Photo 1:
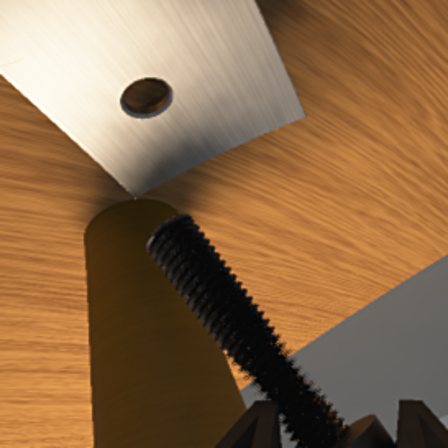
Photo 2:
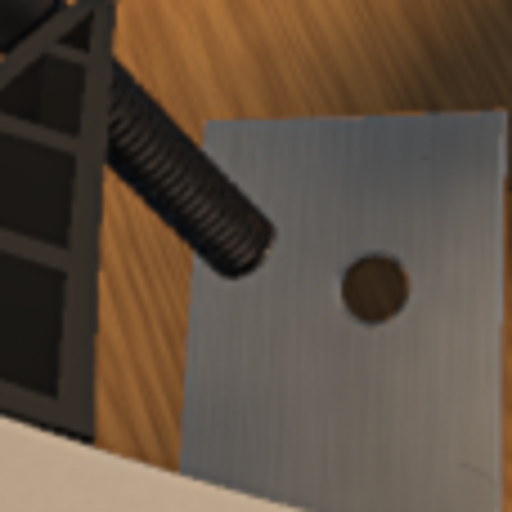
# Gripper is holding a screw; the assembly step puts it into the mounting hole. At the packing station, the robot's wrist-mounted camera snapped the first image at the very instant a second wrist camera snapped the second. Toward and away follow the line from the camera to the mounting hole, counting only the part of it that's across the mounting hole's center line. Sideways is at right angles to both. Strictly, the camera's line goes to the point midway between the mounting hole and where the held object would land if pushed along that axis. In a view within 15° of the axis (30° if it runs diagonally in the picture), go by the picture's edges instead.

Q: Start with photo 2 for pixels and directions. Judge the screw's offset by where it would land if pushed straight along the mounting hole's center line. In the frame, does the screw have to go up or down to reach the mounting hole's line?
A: It has to go up in the frame.
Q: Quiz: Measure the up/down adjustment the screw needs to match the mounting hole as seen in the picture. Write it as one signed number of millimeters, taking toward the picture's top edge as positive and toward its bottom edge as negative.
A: +4 mm
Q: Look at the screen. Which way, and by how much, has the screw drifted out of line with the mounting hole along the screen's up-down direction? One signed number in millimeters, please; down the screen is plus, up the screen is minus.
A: +4 mm
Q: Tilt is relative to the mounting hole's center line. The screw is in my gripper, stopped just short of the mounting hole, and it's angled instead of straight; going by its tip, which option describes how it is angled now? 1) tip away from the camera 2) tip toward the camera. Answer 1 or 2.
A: 2
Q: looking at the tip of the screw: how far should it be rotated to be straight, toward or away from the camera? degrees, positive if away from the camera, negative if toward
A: +25°
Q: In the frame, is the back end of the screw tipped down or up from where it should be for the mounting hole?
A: up
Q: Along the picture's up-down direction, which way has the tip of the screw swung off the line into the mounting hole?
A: Downward
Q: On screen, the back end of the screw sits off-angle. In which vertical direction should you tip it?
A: Down
